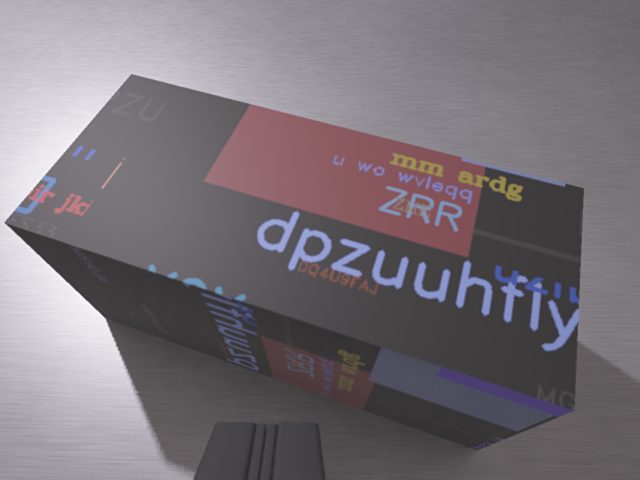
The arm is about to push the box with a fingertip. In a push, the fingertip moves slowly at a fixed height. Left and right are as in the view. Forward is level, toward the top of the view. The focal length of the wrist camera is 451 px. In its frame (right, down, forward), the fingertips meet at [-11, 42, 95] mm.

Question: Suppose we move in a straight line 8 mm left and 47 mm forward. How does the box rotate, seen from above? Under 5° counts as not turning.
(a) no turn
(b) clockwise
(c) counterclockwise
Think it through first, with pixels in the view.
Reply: The push goes from [267, 440] to [247, 247].
In the view, it goes mostly up.
The center of mass is at [305, 263]. Projected to the push's height, it's at [304, 221].
The push's line passes left of the center of mass.
Pushing up, left of the center of mass, turns it clockwise.
Answer: b

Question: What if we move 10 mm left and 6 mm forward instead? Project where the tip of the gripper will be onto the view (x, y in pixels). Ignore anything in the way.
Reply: [223, 410]

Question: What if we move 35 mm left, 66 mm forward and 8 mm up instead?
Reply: [150, 171]

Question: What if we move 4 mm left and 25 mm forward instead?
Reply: [256, 328]

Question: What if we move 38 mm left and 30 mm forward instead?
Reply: [118, 308]

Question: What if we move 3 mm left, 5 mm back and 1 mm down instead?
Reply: [250, 467]
